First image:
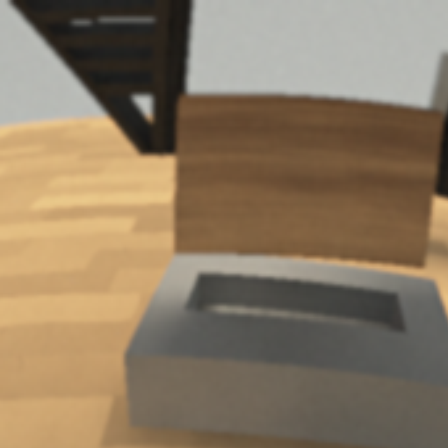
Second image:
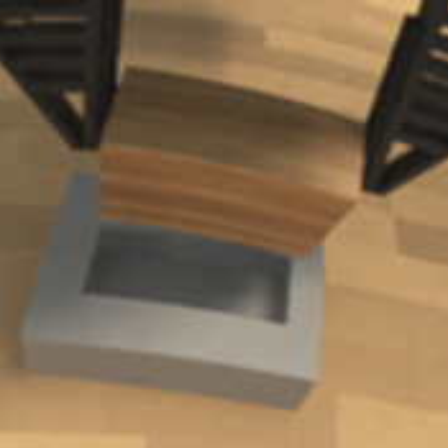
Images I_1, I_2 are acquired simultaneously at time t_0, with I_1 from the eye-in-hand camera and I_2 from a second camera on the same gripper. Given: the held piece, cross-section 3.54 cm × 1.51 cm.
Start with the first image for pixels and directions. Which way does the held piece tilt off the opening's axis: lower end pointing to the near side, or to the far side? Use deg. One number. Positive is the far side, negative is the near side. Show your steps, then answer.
If it were straight, the held piece would be seen about 69° from end-on
It's seen about 85° from end-on
Its back end leans 85 - 69 = 16° to the far side, so its lower end points to the near side
Final answer: -16
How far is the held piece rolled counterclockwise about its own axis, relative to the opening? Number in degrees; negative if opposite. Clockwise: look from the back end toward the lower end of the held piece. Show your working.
Across its lower end, its midline runs from [182, 250] to [415, 263]
Matched to the opening, that would run from [182, 250] to [415, 263]
So it's rolled about 0°
Final answer: 0
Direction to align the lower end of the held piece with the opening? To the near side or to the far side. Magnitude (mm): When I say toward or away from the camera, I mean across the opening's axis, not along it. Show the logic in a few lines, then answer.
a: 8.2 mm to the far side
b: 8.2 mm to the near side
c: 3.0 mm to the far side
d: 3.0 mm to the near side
The first image: lower end at [299, 252], opening at [297, 297]
The second image: lower end at [211, 199], opening at [191, 272]
Let g be the gap along the axis, d the offset away from the first image's camera, and s the offset to the right in the first image
s ≈ -0.6 mm
In the first image it looks 7.1 mm out along the axis: 0.91 g + 0.43 d = 7.1
In the second image it looks 13.6 mm out along the axis: 0.61 g - 0.79 d - 0.01 s = 13.6
Solving: g = 11.7 mm, d = -8.2 mm
Final answer: a
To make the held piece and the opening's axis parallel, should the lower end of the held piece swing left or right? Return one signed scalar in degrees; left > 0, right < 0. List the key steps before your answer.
Lower end at [299, 252]
20 mm back along its center line: [309, 127]
If it were straight, that would be at [317, 129]
The difference has a component of 8.3 px left
At about 7.18 px/mm, that's 8.3 / 7.18 = 1.2 mm
Its back end leans asin(1.2 / 20) = 3° that way, so its lower end points right
Final answer: 3
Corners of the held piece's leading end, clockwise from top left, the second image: [118, 147], [315, 189], [304, 259], [99, 219]
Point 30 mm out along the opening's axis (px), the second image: [220, 153]
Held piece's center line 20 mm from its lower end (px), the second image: [236, 140]
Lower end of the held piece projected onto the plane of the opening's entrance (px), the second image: [201, 240]
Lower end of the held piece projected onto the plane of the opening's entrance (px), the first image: [291, 318]
